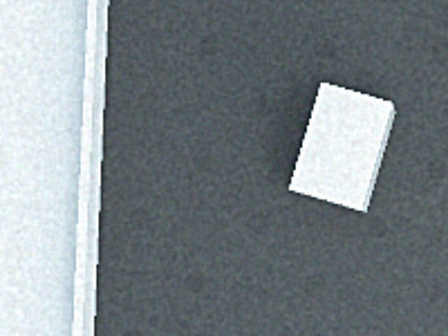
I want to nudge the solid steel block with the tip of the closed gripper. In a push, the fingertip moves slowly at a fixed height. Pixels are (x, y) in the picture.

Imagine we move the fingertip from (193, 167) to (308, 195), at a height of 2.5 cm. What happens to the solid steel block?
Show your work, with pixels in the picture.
In the picture, it goes mostly right.
The center of mass is at (344, 149).
The push's line passes below the center of mass.
Pushing right, below the center of mass, turns it counterclockwise.
Answer: It slides, and turns counterclockwise by about 15° (seen from above).
